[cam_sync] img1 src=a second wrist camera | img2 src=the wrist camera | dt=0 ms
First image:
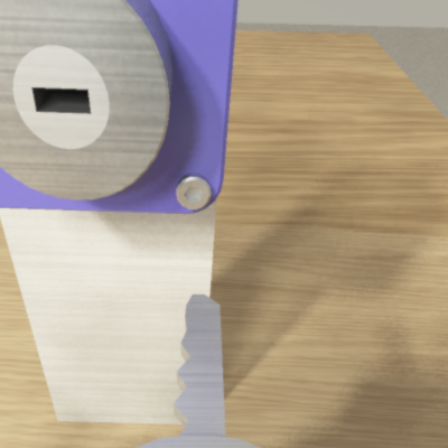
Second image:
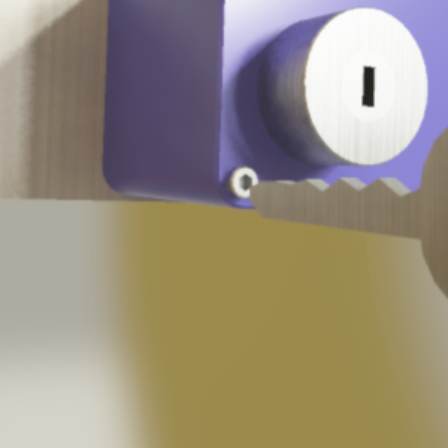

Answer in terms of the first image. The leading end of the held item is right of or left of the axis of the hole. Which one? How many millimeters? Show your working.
Leading end at (198, 300), hole at (61, 100)
Gap along the axis ≈ 6.2 mm
Pushed straight in, it lands at (198, 279)
Its miss has a component of 158.4 px right
Scale that way ≈ 6.13 px/mm
Offset = 158.4 / 6.13 = 25.8 mm
Answer: Right, 25.8 mm
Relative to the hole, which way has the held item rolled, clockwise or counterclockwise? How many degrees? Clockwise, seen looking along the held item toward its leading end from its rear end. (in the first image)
Counterclockwise, 2°
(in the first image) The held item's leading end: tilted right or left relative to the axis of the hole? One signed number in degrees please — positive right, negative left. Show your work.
Leading end at (198, 300)
30 mm back along its center line: (198, 436)
If it were straight, that would be at (198, 436)
The difference has a component of 0.0 px right
At about 6.95 px/mm, that's 0.0 / 6.95 = 0.0 mm
Its rear end leans asin(0.0 / 30) = 0° that way
Answer: 0
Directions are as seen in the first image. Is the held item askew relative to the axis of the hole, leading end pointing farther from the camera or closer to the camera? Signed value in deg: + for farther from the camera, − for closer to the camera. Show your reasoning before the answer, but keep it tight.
If it were straight, the held item would be seen about 39° from end-on
It's seen about 39° from end-on
Its rear end leans 39 - 39 = 0°
Answer: 0
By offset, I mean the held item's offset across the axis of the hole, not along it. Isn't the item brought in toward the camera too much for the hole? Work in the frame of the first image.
No
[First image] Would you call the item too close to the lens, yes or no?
No
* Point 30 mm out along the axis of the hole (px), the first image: (10, 211)
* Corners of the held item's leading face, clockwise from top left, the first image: (192, 294), (204, 294), (204, 306), (192, 306)
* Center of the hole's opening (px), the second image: (368, 86)
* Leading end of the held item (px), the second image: (256, 193)
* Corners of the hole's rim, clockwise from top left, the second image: (362, 65), (375, 66), (374, 107), (361, 106)
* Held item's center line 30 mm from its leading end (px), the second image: (420, 208)
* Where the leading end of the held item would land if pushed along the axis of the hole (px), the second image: (232, 191)
